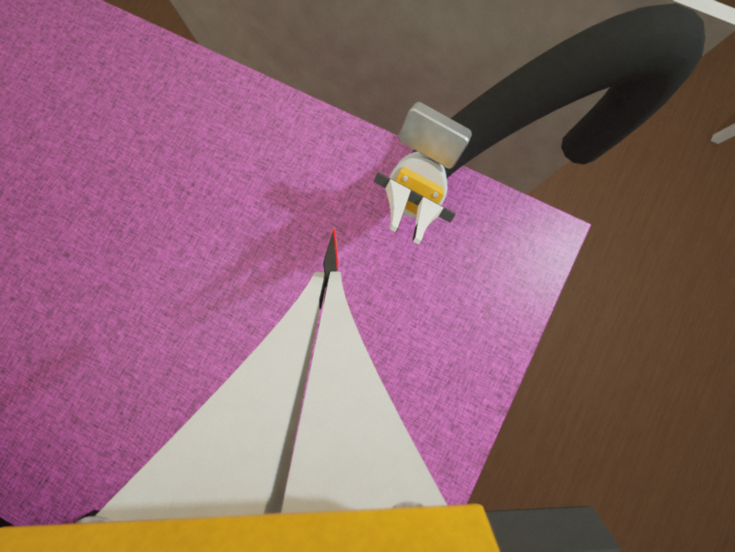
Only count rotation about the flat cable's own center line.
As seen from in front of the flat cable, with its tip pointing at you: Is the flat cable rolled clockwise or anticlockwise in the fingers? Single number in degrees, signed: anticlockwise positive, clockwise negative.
-3

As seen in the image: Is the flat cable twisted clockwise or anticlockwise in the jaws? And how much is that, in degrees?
3° anticlockwise
